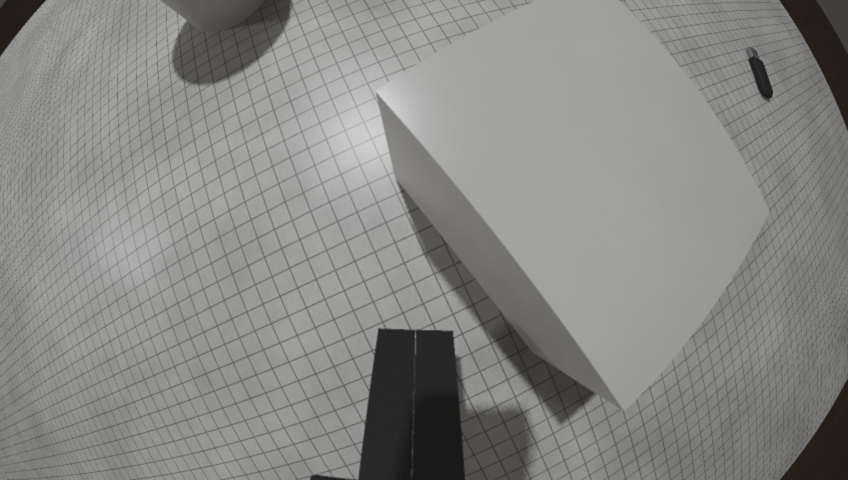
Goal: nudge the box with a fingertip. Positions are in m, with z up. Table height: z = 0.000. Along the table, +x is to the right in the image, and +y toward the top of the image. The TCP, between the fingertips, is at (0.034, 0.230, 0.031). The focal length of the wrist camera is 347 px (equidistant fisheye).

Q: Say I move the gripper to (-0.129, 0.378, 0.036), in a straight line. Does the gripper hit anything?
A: No

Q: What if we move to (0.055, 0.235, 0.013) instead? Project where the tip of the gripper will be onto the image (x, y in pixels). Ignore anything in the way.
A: (469, 326)

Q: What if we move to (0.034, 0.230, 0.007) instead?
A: (415, 336)

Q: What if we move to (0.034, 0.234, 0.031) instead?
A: (415, 337)

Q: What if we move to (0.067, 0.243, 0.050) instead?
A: (524, 318)

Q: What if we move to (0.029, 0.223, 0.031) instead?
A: (401, 367)

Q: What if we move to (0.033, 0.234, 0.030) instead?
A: (412, 337)
